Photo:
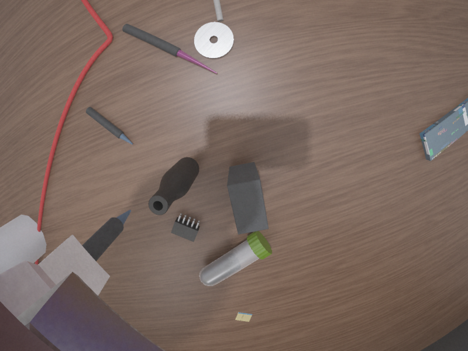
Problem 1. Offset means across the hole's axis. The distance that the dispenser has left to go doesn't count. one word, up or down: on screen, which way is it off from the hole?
up

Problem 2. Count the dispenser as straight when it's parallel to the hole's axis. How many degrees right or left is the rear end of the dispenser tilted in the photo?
1.7° left.

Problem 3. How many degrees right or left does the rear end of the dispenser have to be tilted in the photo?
1.7° right.

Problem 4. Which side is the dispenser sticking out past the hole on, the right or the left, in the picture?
left

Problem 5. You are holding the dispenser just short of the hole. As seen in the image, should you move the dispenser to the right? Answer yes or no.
Yes

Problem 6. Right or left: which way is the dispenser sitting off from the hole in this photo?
left
